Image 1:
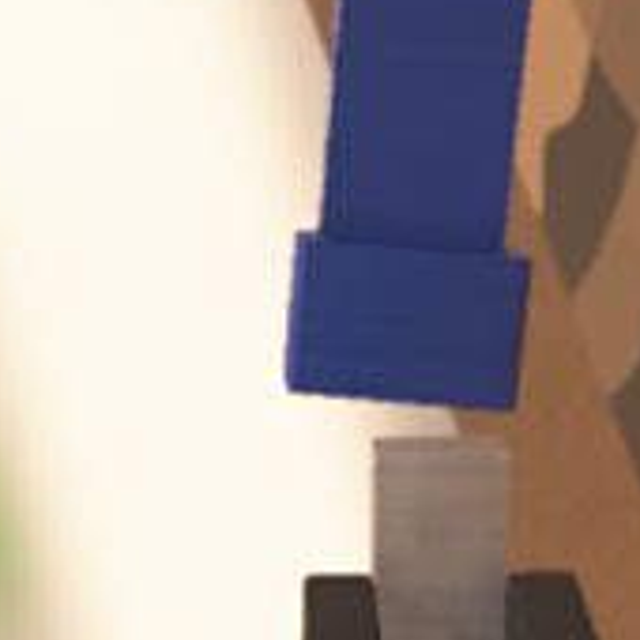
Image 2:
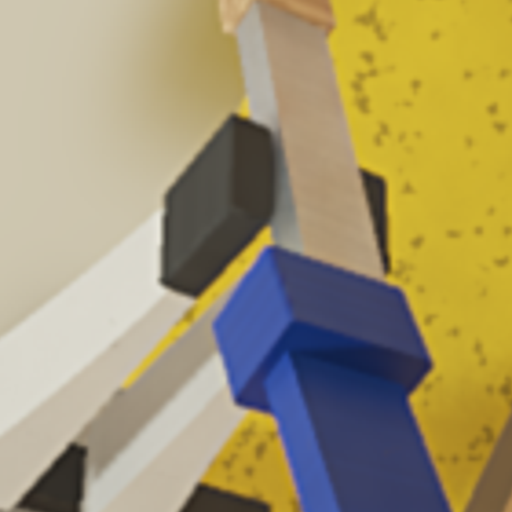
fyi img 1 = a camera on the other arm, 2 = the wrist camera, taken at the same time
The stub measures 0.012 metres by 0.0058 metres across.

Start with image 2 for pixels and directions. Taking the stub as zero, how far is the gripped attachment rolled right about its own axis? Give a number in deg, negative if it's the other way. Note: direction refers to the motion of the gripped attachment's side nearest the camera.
0

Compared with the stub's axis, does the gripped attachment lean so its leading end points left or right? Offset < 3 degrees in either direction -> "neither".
left

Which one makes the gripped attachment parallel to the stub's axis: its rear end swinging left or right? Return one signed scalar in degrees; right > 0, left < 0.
-6

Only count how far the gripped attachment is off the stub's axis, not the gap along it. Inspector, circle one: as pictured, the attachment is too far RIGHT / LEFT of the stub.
Left

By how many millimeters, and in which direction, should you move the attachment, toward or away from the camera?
2.5 mm away from the camera

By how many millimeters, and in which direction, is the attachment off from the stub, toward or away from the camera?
2.5 mm toward the camera
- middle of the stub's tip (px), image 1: (439, 444)
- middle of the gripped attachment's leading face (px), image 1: (393, 391)
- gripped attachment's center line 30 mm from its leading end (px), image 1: (428, 49)
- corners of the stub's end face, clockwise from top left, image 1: (370, 437), (499, 436), (510, 453), (375, 453)
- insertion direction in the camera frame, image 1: [0.00, 0.97, 0.24]
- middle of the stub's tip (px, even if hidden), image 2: (333, 288)
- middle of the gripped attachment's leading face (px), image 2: (308, 307)
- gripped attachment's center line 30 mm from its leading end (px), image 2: (372, 492)
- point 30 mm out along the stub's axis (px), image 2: (371, 470)
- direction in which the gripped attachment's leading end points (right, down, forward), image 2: [-0.20, -0.71, 0.67]
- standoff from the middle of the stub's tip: 5.1 mm
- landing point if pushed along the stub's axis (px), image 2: (302, 278)
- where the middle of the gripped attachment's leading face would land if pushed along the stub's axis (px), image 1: (392, 446)

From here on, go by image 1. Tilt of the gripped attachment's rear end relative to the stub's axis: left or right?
right

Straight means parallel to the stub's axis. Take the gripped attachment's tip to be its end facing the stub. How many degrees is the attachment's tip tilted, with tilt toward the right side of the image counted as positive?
-5°
